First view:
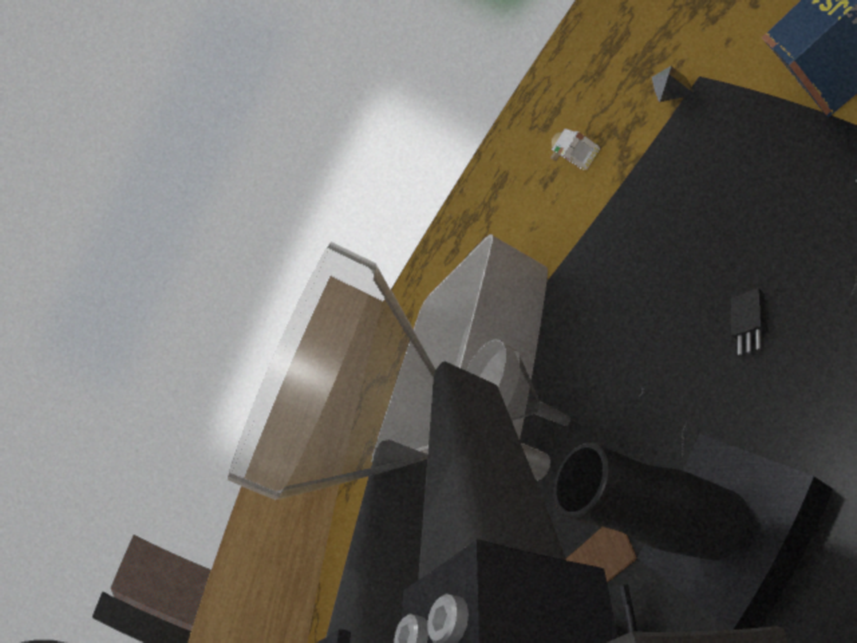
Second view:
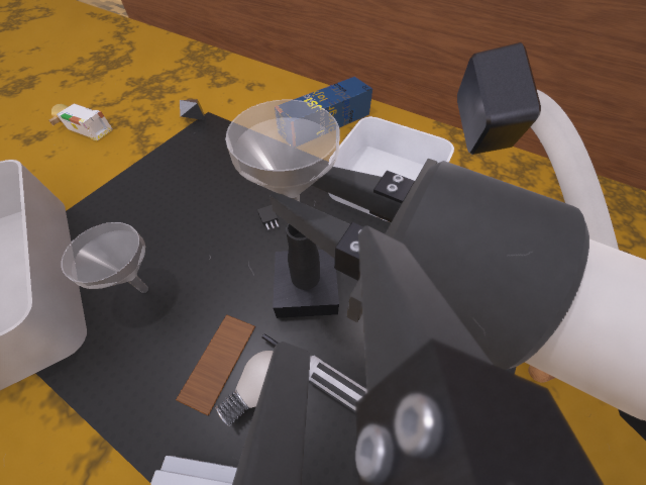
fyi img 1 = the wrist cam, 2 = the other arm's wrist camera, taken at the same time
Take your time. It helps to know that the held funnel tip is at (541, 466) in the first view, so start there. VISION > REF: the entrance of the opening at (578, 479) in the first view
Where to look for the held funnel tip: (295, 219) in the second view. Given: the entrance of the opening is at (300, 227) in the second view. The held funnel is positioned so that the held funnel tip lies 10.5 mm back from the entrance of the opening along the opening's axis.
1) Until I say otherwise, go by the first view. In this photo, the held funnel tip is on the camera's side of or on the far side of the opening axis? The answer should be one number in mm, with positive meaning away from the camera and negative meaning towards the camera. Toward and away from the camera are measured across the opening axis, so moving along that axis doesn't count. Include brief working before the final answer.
The first view: leading end at (541, 466), opening at (578, 479)
The second view: leading end at (295, 219), opening at (300, 227)
Let g be the gap along the axis, d the offset away from the first view's camera, and s the offset downward in the first view
s ≈ 0.1 mm
In the first view it looks 10.0 mm out along the axis: 0.77 g + 0.64 d = 10.0
In the second view it looks -2.9 mm across the axis (right is positive): -1.0 d + 0.1 s = -2.9
Solving: g = 10.6 mm, d = 2.9 mm
Final answer: +2.9

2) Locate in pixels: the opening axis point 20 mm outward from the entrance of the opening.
(516, 457)

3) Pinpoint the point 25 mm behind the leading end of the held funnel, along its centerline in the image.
(454, 434)

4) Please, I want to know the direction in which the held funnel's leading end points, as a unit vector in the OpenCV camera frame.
[0.88, 0.42, 0.24]

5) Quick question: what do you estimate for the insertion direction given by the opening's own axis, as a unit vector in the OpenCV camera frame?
[0.87, 0.42, 0.24]

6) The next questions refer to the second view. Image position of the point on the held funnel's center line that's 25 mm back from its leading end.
(291, 193)

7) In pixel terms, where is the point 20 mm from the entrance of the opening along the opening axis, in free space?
(298, 208)

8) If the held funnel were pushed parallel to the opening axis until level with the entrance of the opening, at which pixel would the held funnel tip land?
(296, 228)

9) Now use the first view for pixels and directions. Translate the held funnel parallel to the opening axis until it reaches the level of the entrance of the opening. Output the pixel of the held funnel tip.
(571, 477)

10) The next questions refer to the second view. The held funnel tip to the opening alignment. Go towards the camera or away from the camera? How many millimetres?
0.4 mm away
